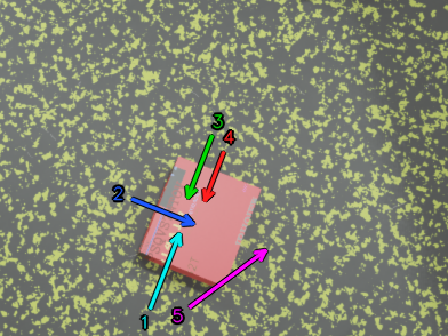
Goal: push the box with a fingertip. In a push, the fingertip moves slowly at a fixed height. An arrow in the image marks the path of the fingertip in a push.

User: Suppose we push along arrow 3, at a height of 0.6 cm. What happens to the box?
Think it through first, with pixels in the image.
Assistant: The push goes from (211, 136) to (188, 196).
In the image, it goes mostly down.
The center of mass is at (197, 222).
The push's line passes left of the center of mass.
Pushing down, left of the center of mass, turns it counterclockwise.
Answer: It slides, and turns counterclockwise by about 5° (seen from above).
